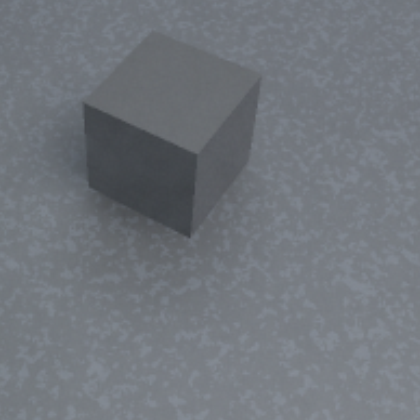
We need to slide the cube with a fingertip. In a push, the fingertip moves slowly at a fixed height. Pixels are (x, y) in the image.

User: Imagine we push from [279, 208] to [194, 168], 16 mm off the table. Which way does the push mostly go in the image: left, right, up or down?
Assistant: left

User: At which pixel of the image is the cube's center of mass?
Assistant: [171, 133]

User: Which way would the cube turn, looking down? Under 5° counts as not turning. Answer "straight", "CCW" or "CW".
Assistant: CW
